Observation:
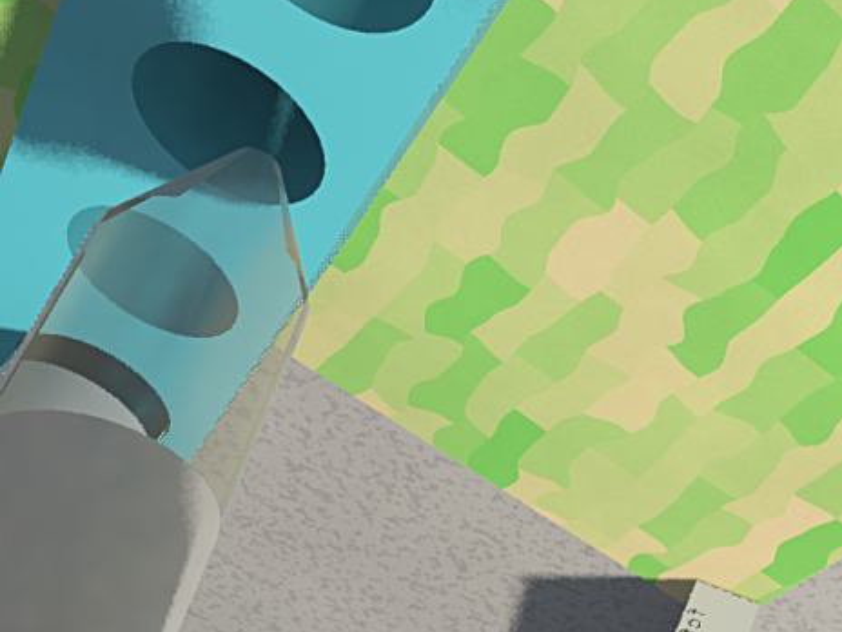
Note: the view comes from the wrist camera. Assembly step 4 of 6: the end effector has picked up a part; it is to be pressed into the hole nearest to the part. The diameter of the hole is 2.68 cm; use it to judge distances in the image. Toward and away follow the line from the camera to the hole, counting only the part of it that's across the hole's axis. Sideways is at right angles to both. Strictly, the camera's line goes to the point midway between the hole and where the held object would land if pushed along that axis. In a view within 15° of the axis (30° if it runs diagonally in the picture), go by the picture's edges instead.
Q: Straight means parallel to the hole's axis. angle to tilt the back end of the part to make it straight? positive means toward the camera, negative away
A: -12°
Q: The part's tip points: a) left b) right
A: a
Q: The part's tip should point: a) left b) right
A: b
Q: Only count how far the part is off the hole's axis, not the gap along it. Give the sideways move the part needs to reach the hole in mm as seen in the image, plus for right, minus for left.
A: -5.6 mm
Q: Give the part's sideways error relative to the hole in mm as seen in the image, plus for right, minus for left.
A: +5.6 mm
